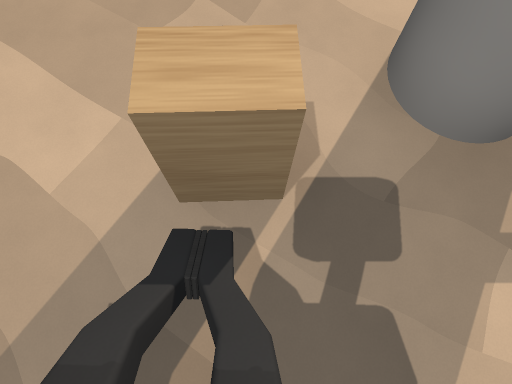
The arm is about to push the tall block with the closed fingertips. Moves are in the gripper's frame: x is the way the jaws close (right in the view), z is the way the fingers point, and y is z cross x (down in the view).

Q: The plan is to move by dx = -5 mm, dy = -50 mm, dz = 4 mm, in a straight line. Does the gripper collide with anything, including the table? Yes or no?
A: Yes
